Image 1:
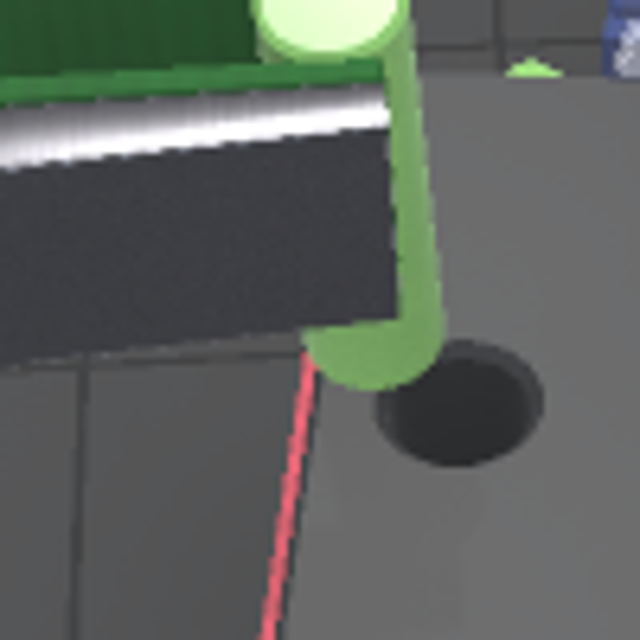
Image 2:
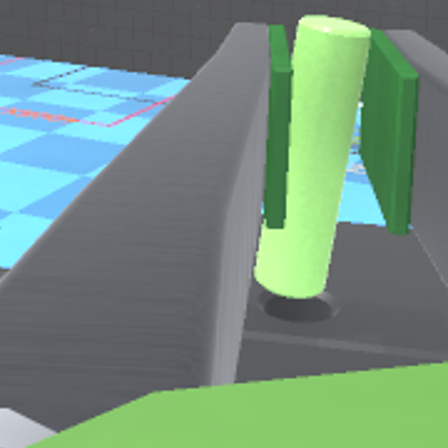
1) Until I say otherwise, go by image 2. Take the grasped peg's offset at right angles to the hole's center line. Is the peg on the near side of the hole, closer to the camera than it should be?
Yes
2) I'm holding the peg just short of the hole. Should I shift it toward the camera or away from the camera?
I should shift it away from the camera.
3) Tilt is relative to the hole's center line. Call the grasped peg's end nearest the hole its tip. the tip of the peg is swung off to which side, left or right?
left
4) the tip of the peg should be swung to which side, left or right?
right
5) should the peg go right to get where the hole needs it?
yes
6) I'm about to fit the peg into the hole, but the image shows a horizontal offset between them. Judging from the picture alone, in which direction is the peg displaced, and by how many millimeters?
Left, 1.7 mm.
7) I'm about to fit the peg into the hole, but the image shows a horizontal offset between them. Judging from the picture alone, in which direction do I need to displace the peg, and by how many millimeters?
Right, 1.7 mm.
